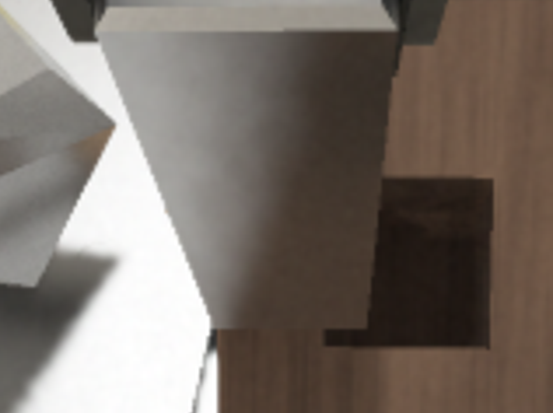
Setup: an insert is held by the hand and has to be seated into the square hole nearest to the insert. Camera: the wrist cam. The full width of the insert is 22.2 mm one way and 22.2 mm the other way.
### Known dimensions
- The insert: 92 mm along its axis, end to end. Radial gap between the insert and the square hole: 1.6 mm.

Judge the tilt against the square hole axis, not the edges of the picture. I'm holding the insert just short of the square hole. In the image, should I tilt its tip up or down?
Up

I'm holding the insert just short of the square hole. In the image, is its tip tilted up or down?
Down

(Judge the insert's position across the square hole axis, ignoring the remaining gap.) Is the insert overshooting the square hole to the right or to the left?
left
